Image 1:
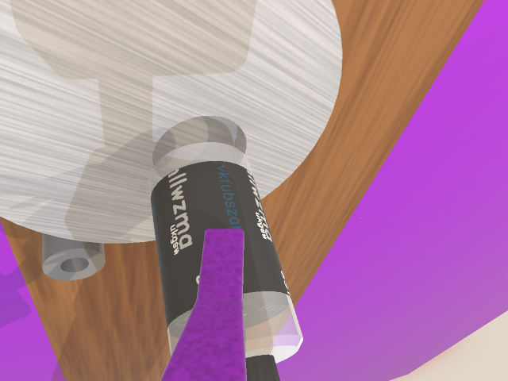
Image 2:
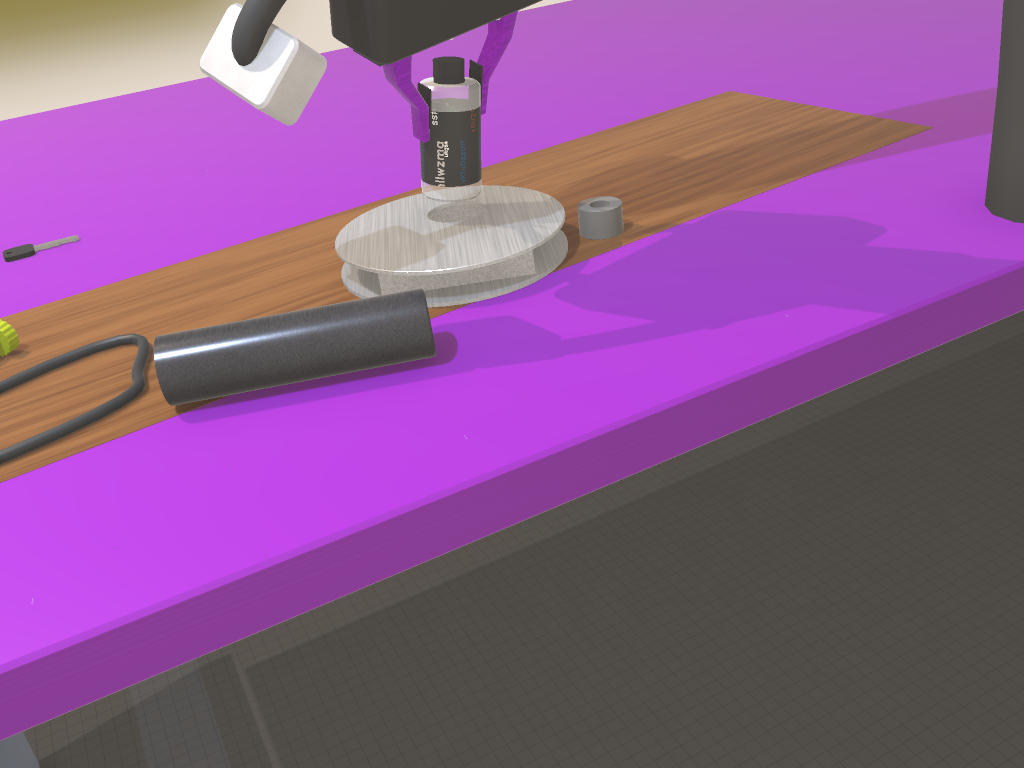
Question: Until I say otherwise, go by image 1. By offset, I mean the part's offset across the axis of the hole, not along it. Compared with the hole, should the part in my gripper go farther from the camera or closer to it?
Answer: It should go farther from the camera.
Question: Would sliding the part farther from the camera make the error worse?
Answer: No
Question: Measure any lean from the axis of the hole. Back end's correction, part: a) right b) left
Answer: a
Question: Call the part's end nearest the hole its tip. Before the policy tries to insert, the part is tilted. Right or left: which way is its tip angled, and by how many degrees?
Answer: Right, 5 degrees
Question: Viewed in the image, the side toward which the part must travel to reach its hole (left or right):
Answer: Right
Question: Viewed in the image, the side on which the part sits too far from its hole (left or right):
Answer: Left
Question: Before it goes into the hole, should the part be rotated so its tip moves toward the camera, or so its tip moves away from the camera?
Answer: It should be rotated so its tip moves away from the camera.
